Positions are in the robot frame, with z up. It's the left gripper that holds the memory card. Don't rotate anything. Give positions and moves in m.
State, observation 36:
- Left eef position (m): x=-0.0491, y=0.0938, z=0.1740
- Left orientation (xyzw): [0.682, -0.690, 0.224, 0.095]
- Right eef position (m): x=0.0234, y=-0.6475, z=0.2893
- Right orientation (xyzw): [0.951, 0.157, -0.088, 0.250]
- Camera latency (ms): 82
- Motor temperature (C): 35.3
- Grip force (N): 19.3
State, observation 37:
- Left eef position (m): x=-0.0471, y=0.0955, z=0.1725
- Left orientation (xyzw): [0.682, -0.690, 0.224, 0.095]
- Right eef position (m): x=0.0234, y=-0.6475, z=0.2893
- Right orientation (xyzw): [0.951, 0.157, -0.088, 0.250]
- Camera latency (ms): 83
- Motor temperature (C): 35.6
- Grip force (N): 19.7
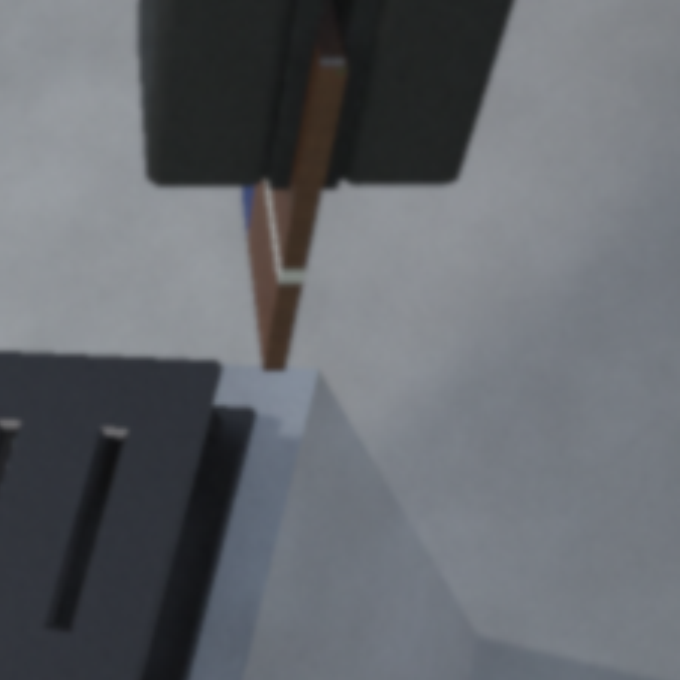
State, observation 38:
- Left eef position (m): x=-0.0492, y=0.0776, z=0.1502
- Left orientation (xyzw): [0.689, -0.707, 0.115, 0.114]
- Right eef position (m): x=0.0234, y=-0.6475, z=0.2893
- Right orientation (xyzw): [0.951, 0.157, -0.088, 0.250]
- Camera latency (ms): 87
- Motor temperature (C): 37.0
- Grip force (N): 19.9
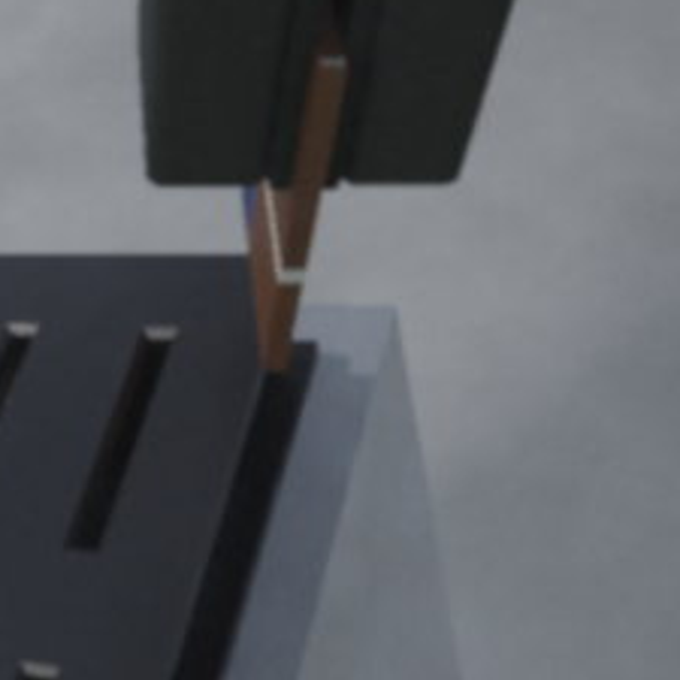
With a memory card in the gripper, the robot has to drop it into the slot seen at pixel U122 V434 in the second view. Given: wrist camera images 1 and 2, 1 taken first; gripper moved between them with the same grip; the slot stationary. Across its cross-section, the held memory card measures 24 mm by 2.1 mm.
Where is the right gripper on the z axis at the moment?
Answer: 0.2893 m

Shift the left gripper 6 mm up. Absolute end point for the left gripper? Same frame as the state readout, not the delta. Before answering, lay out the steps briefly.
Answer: Now at x=-0.0492, y=0.0776, z=0.1502
Move by x=0.0000, y=0.0000, z=0.0060
x: -0.0492 + 0.0000 = -0.0492
y: 0.0776 + 0.0000 = 0.0776
z: 0.1502 + 0.0060 = 0.1562
Final answer: x=-0.0492, y=0.0776, z=0.1562
